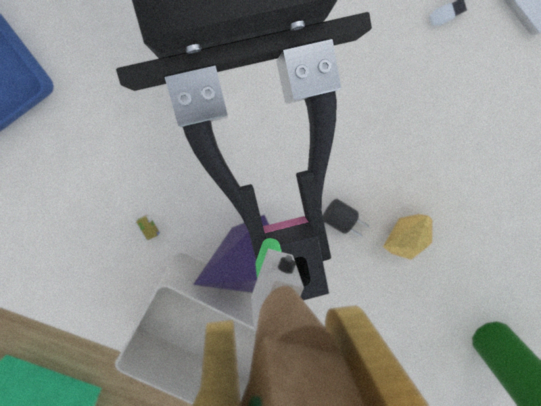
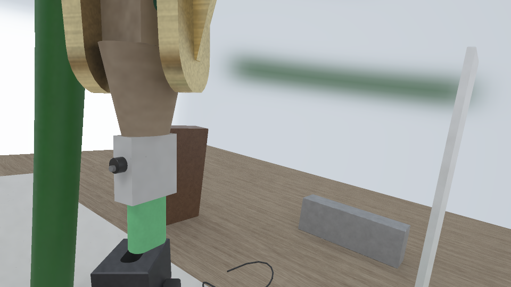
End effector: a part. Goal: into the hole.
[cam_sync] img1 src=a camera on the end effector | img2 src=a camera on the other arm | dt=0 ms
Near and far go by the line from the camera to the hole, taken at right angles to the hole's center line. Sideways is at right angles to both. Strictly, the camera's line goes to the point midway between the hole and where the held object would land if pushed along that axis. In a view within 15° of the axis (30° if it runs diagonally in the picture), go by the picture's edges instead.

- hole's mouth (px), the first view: (300, 272)
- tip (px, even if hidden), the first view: (267, 254)
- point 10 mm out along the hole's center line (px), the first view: (306, 285)
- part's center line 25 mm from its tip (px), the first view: (275, 296)
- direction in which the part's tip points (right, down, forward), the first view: [-0.09, -0.30, 0.95]
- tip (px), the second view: (147, 245)
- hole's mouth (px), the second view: (134, 253)
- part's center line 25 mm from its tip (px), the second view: (146, 159)
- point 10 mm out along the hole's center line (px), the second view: (132, 225)
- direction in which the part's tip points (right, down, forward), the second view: [-0.03, 0.99, 0.12]
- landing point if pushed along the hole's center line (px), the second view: (149, 277)
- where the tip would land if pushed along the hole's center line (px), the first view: (264, 242)

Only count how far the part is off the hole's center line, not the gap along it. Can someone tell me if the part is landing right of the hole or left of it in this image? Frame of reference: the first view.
It's landing left of it.

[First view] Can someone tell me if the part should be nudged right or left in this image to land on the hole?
It should be nudged right.

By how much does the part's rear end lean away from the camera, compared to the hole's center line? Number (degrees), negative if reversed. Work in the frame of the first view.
1

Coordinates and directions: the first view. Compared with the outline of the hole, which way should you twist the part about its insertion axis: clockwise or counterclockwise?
Twist it counterclockwise.

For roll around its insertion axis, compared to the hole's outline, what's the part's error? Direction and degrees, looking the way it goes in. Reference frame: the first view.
Clockwise 31°

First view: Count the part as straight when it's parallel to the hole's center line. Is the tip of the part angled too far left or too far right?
Too far right

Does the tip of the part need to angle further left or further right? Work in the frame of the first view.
Further left

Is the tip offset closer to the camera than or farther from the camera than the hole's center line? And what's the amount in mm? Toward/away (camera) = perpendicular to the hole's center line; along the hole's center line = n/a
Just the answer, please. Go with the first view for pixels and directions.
15 mm closer

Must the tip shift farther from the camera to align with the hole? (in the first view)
yes

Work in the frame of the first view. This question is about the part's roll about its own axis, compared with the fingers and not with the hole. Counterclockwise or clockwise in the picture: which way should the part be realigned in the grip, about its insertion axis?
counterclockwise

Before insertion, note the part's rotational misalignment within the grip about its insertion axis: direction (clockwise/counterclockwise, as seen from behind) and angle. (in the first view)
Clockwise, 21°

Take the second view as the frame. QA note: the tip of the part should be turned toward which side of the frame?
Right

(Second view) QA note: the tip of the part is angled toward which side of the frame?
Left
